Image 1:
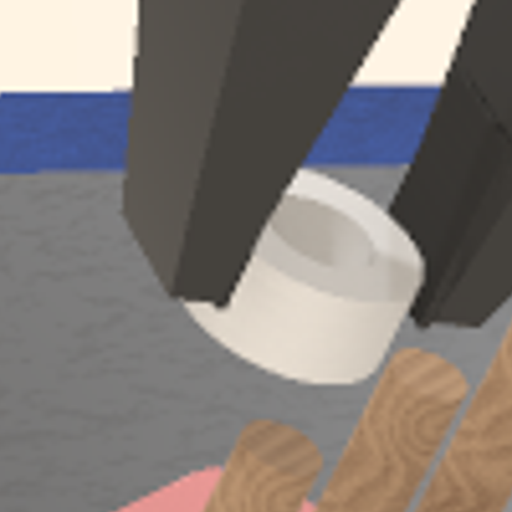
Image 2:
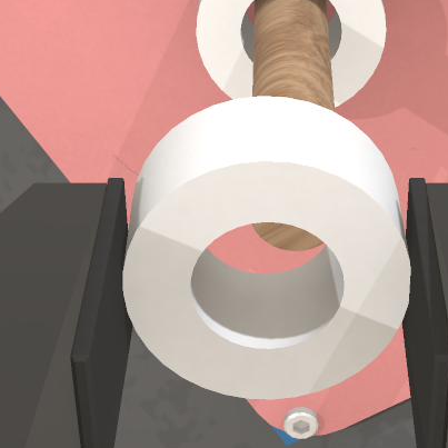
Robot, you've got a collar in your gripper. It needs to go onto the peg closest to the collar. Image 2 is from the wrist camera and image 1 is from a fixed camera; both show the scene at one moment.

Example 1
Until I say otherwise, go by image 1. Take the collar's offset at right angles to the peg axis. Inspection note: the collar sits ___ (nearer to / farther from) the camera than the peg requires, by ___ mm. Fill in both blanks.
Farther from, 4.1 mm

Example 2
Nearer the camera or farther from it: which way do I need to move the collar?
Nearer the camera.

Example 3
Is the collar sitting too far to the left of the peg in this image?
Yes
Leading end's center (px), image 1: (278, 315)
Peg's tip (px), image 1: (282, 447)
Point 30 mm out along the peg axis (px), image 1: (385, 240)
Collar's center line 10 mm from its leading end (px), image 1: (313, 246)
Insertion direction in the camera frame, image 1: [-0.44, 0.75, 0.49]
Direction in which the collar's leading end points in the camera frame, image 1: [-0.45, 0.75, 0.48]
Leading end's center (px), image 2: (265, 215)
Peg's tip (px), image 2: (296, 211)
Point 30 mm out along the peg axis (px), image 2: (301, 392)
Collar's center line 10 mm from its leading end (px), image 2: (267, 274)
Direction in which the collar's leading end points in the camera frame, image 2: [-0.03, -0.58, 0.81]
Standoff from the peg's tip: 12.9 mm
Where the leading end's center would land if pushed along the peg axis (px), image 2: (266, 148)
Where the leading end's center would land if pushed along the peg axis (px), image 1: (235, 403)
